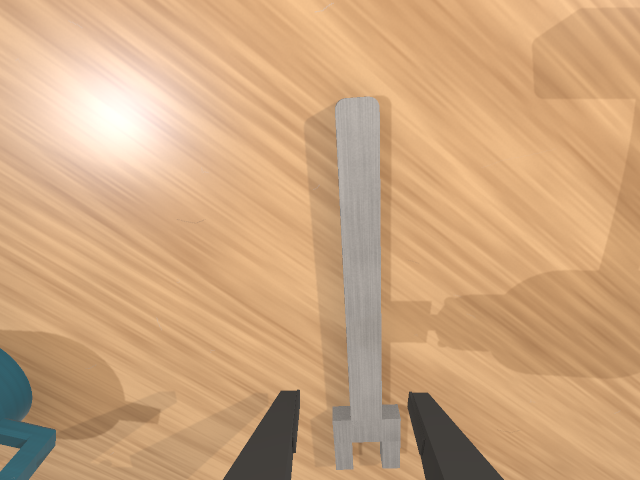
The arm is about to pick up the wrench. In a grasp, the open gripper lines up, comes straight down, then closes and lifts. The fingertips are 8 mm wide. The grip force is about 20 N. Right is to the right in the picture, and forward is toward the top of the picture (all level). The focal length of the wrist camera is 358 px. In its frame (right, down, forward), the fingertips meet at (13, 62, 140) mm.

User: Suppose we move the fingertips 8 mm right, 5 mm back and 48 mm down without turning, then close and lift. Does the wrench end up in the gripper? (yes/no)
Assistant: yes

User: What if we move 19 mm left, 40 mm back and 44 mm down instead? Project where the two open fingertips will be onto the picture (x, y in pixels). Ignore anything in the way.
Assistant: (273, 390) and (350, 391)

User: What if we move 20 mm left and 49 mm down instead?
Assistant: (268, 323) and (349, 324)

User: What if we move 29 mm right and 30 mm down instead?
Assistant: (366, 347) and (456, 348)

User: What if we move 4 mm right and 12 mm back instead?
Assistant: (311, 420) and (415, 422)

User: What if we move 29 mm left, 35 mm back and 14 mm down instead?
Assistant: (242, 429) and (332, 430)

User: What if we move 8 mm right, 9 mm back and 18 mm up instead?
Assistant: (318, 458) and (438, 460)
